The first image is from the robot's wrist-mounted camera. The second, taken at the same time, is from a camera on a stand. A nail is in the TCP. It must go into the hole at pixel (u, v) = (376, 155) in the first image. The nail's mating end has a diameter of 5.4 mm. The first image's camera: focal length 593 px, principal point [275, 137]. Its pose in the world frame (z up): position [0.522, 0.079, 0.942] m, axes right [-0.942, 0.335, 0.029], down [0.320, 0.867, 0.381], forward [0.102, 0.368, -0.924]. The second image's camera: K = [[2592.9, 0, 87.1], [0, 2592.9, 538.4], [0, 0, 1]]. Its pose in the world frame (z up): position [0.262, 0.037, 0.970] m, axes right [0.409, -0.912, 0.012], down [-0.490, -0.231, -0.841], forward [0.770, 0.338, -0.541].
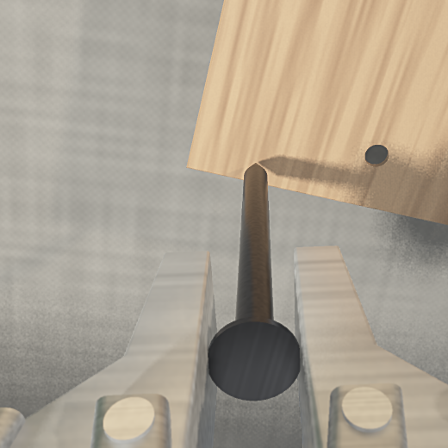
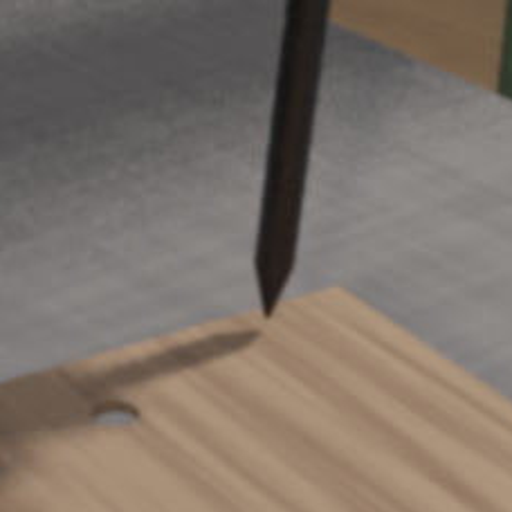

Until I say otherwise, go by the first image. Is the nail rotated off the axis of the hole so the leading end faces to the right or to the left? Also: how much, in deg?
left, 1 degree
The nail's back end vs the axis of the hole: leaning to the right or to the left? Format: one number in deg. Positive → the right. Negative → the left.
1
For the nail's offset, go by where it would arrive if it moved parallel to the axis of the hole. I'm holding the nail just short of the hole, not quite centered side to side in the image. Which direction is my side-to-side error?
Leftward.
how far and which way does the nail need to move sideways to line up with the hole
29.1 mm right
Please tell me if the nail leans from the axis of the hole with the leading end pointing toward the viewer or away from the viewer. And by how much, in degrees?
away, 5 degrees
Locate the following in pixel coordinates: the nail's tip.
[255, 164]
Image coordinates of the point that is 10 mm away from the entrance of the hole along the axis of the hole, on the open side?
[385, 173]
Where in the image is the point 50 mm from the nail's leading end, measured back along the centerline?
[254, 272]
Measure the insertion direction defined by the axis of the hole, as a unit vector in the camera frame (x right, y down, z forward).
[-0.03, -0.38, 0.92]
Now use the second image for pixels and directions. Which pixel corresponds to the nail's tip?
[267, 317]
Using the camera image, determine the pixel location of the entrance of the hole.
[116, 413]
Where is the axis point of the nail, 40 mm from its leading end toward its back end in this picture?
[304, 32]
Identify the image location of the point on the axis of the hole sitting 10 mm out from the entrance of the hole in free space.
[117, 341]
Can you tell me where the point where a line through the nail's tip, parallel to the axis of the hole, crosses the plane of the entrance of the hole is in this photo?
[266, 330]
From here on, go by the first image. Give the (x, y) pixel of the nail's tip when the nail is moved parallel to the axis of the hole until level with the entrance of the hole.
[255, 161]
